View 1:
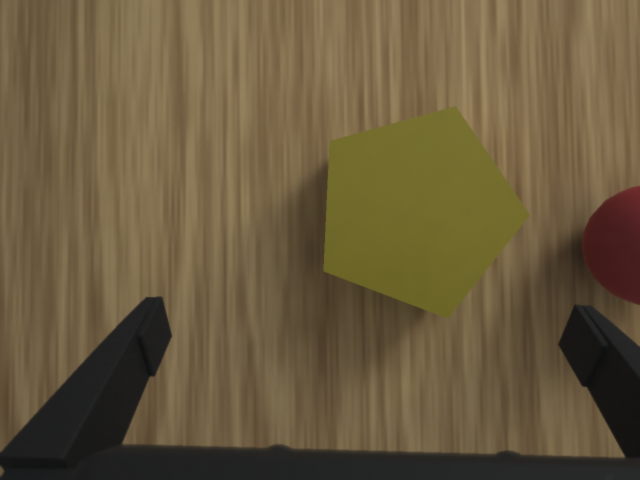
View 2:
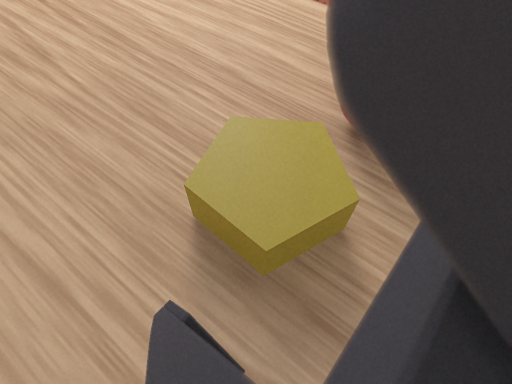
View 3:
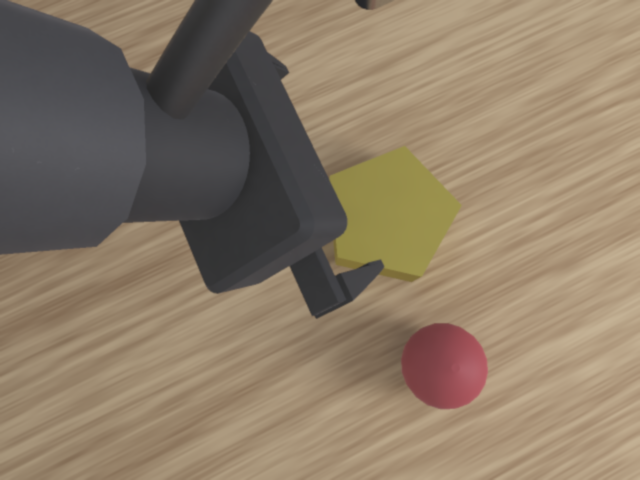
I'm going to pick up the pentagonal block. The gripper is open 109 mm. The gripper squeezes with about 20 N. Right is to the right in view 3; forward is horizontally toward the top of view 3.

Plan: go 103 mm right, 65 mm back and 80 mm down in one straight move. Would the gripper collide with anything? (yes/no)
yes
